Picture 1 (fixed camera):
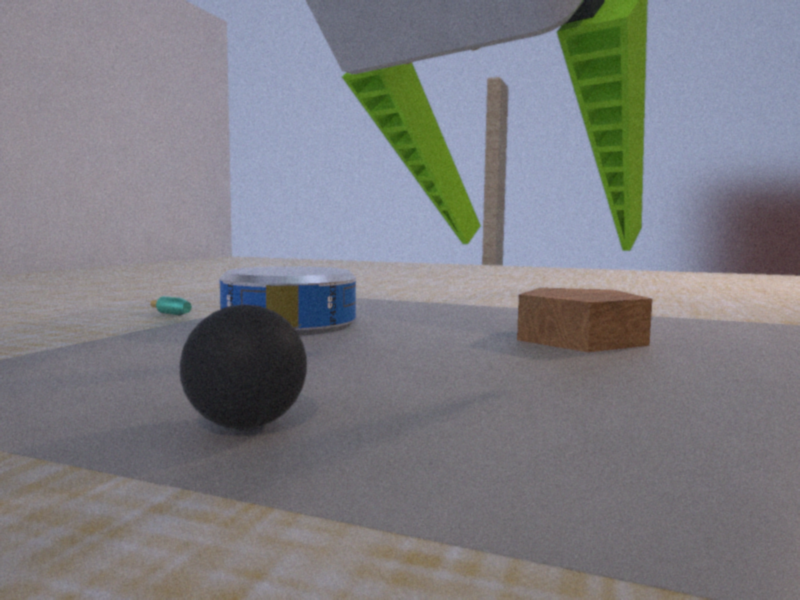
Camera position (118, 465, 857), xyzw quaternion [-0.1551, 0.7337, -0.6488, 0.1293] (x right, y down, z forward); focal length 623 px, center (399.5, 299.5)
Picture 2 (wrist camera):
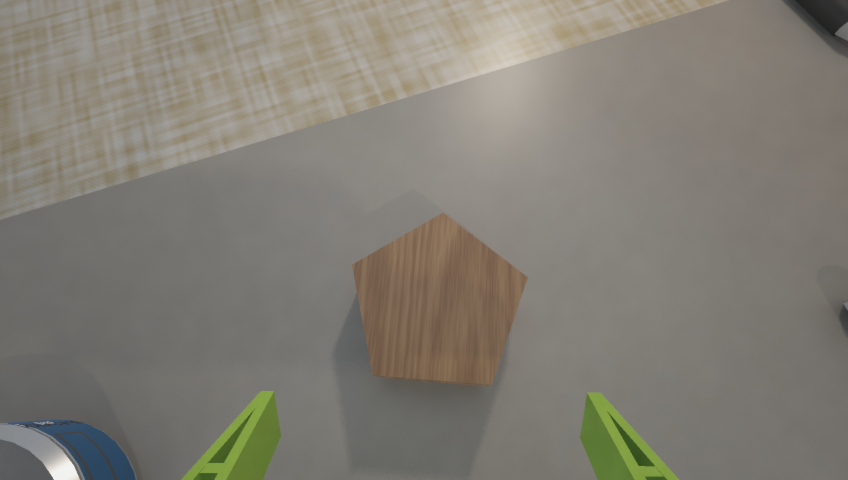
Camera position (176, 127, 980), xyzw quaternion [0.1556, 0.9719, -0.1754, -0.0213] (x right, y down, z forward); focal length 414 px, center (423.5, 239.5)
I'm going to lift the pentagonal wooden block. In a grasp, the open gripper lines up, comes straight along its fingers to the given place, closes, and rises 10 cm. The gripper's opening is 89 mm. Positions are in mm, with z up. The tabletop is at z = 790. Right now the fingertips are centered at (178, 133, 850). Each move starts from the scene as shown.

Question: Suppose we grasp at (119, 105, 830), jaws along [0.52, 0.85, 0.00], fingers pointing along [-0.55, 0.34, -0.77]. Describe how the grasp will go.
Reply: The fingers miss it, and close on air.

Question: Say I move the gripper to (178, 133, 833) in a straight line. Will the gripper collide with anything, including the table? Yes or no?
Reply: No

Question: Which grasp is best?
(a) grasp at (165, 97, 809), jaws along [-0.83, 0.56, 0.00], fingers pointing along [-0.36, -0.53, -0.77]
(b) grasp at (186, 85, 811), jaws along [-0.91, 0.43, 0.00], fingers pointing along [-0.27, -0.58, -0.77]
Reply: (a)

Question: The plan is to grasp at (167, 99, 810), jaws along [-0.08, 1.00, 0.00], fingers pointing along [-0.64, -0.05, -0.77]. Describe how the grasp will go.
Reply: It's held firmly, and lifts cleanly.

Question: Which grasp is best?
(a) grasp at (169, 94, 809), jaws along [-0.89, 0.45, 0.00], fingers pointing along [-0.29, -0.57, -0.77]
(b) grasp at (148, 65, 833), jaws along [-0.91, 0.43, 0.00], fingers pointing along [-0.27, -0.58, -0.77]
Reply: (a)

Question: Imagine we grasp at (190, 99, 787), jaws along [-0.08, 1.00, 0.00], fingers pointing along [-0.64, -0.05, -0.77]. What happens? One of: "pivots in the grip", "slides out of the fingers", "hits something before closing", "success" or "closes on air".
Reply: hits something before closing

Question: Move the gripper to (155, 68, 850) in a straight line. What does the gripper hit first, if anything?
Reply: Nothing
